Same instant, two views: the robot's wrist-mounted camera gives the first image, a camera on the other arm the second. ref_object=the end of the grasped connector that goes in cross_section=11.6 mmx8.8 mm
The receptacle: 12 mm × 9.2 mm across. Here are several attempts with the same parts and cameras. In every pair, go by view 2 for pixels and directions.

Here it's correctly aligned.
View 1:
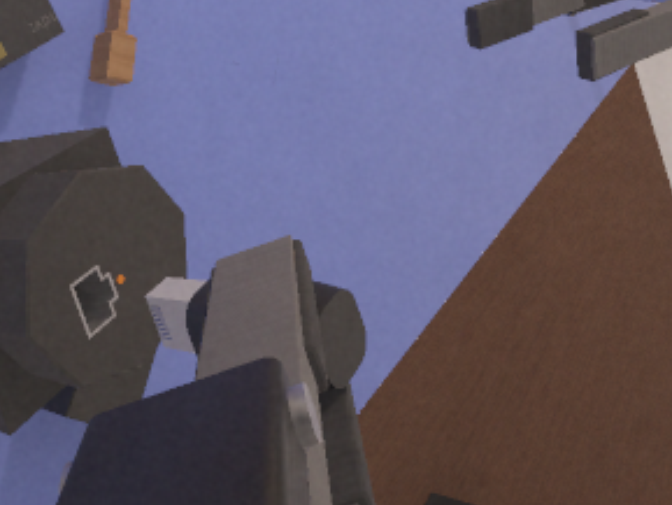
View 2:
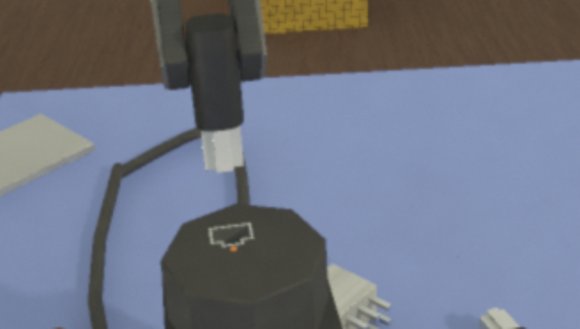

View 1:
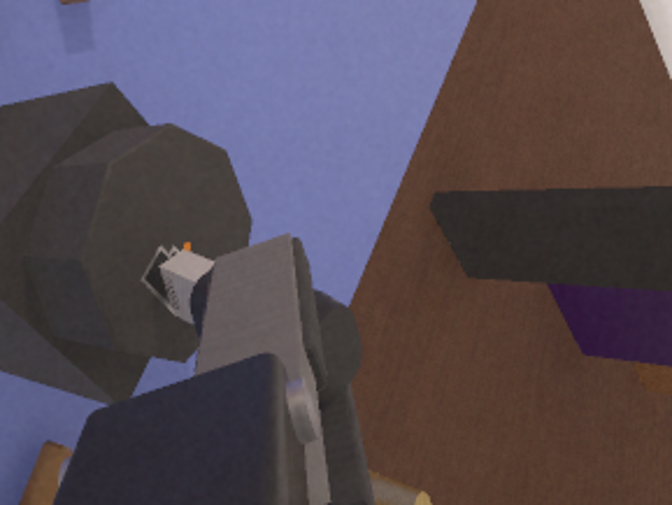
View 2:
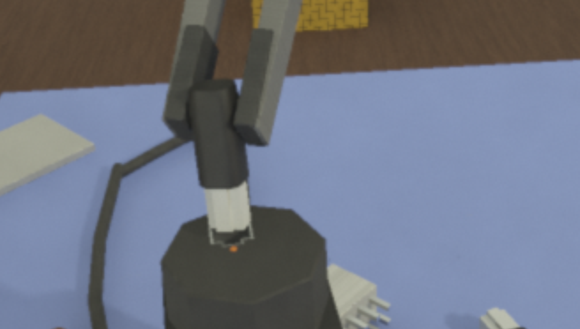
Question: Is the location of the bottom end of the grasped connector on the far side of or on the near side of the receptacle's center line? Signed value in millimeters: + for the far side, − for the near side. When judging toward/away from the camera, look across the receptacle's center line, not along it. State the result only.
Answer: 0.0
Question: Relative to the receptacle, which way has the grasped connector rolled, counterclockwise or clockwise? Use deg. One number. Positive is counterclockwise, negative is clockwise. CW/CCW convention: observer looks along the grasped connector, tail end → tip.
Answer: -23.4
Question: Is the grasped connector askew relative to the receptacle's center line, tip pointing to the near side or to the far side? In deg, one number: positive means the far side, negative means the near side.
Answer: -11.4
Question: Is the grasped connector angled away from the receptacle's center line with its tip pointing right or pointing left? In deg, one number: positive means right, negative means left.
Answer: 1.5
